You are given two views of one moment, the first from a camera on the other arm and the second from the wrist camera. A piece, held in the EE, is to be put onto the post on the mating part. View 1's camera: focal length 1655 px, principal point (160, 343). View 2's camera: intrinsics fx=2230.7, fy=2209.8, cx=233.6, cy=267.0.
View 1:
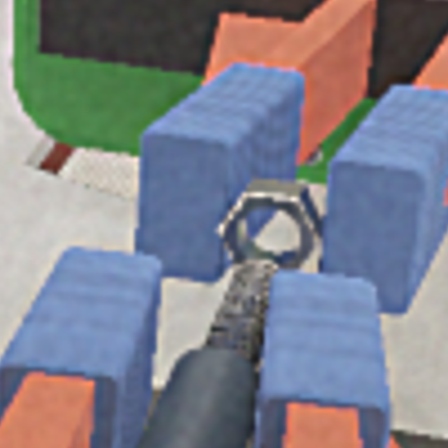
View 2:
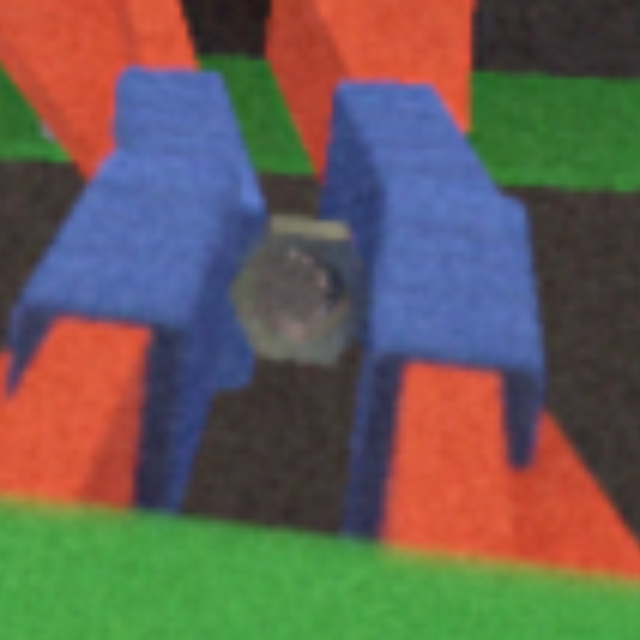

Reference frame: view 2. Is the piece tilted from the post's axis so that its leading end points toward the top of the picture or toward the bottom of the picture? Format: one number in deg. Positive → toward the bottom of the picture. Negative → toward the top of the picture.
-19
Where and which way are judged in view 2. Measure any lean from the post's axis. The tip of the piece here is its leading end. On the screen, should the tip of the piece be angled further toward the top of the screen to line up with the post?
No
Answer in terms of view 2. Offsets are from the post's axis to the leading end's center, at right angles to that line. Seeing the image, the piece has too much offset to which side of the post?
The right
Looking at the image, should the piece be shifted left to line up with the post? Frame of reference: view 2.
Yes
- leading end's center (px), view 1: (268, 238)
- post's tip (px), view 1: (262, 280)
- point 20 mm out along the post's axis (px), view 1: (308, 169)
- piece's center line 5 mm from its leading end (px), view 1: (276, 223)
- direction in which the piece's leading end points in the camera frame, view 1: [-0.22, 0.39, -0.89]
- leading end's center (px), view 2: (300, 279)
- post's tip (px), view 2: (289, 291)
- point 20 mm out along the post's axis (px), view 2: (281, 279)
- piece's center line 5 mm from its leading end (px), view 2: (302, 298)
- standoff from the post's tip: 6.0 mm
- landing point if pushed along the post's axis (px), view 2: (302, 282)
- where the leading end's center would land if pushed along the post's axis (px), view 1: (253, 273)
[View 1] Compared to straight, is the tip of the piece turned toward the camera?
Yes
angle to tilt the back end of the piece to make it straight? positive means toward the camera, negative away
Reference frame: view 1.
+19°
